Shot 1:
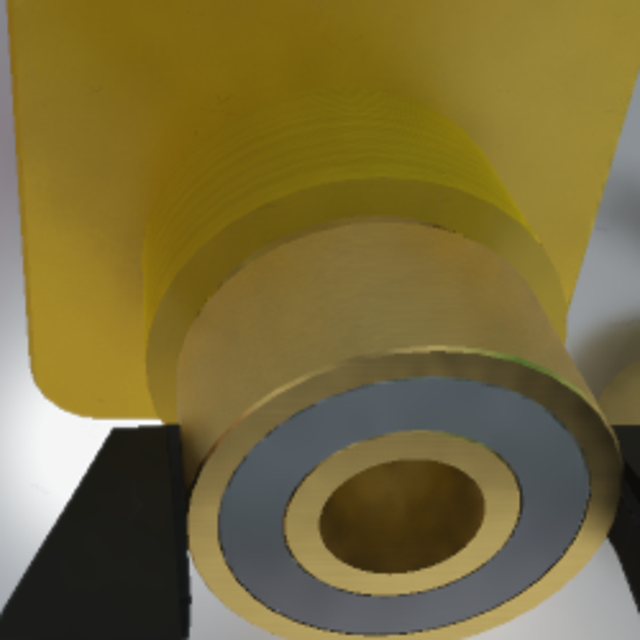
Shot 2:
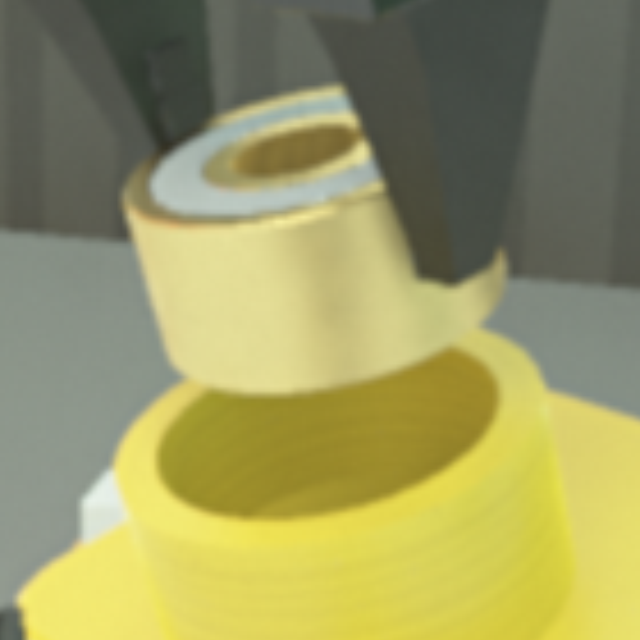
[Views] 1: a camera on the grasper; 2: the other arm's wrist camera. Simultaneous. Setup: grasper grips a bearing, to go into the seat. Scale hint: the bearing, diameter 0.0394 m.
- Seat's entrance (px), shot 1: (354, 360)
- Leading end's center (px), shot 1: (360, 380)
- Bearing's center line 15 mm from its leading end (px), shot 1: (391, 484)
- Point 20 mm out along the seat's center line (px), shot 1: (390, 484)
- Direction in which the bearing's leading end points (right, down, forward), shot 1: [-0.01, -0.55, 0.84]
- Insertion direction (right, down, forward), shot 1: [-0.01, -0.55, 0.84]
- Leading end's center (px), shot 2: (334, 305)
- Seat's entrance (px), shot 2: (325, 421)
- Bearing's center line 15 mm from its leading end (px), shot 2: (305, 186)
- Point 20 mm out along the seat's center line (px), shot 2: (285, 265)
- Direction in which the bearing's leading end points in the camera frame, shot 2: [0.24, 0.88, 0.41]
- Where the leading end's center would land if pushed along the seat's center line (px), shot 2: (354, 391)
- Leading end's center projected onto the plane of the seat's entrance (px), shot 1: (341, 316)
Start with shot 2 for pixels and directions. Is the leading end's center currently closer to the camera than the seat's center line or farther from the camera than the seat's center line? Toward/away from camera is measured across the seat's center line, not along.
Farther
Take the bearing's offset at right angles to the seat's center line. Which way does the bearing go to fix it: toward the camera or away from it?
Toward the camera, 6 mm.
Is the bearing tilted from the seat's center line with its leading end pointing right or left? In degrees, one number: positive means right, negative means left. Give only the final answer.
0
